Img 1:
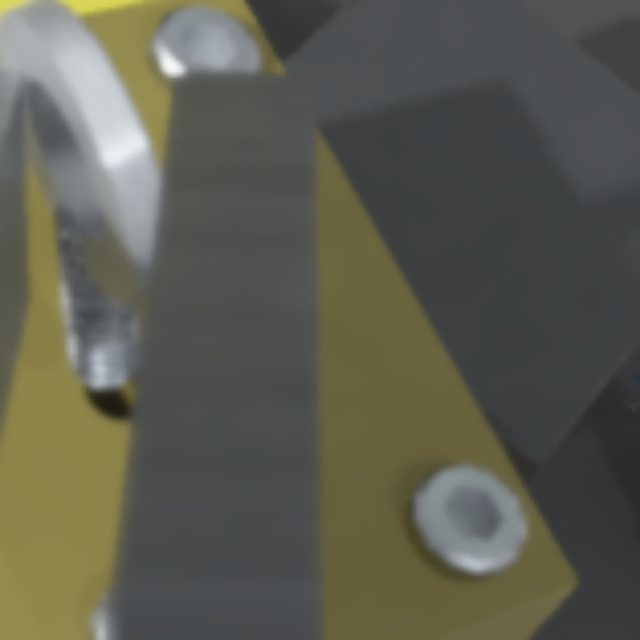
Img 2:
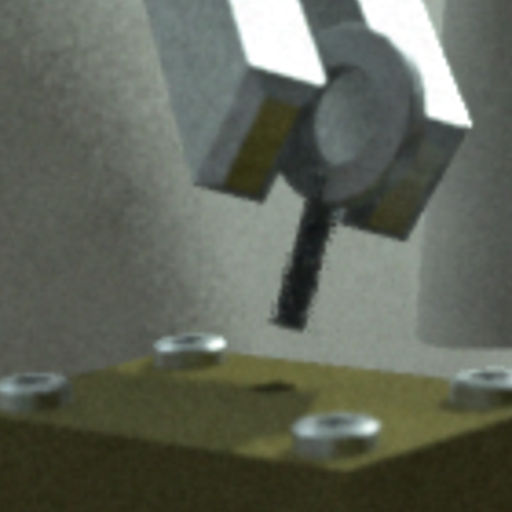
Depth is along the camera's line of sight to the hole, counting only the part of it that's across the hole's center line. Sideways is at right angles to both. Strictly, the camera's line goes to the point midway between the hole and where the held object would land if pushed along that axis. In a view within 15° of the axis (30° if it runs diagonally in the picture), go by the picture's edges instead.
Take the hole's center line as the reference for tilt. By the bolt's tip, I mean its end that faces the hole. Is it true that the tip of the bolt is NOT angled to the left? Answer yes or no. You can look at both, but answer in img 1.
yes
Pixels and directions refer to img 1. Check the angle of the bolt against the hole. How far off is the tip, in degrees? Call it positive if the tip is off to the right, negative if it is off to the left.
+17°
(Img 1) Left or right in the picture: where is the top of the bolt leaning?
Left
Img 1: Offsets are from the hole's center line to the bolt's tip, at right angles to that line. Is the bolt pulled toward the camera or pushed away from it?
pulled
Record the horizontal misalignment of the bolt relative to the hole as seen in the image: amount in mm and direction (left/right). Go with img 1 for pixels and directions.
1.5 mm left
